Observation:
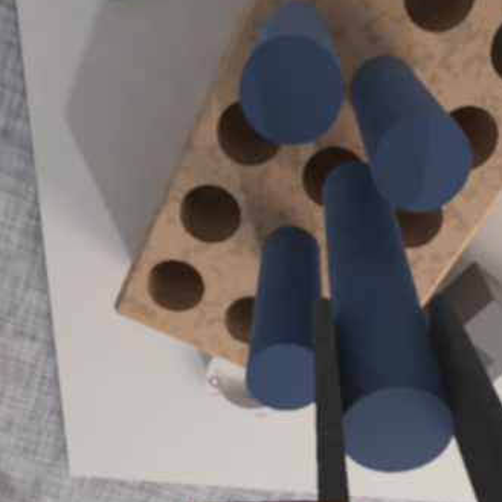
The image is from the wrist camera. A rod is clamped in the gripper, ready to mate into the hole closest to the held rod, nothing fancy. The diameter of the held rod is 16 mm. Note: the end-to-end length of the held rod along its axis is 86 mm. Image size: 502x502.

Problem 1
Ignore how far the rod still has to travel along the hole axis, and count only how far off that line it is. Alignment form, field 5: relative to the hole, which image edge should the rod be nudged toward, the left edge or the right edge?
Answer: Left edge

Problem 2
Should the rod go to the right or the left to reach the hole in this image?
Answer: The left

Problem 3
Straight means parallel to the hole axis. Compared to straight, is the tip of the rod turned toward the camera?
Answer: Yes

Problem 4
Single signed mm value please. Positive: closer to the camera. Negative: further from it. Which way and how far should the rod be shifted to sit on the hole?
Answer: 2.4
